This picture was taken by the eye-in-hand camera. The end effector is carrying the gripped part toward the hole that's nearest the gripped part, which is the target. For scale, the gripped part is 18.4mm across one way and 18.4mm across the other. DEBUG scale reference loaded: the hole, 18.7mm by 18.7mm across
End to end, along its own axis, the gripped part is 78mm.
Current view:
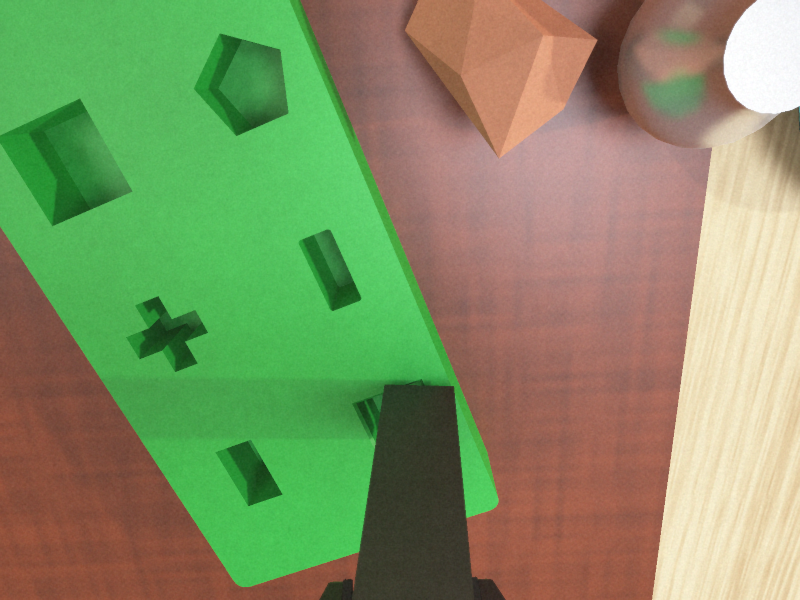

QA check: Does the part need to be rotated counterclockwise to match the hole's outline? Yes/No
Yes

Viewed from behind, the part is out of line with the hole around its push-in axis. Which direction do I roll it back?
Counterclockwise

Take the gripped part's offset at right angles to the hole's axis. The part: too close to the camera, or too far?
Too close

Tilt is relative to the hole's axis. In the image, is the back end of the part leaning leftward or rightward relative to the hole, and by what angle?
Leftward, 3°

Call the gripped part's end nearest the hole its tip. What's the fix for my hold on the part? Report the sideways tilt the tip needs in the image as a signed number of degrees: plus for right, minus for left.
-3°

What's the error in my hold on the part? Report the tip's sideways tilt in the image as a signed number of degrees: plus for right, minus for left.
3°

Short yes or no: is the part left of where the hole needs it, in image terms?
No

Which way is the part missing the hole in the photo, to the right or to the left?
It's missing it to the right.

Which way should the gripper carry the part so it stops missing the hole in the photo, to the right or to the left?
It should carry it to the left.
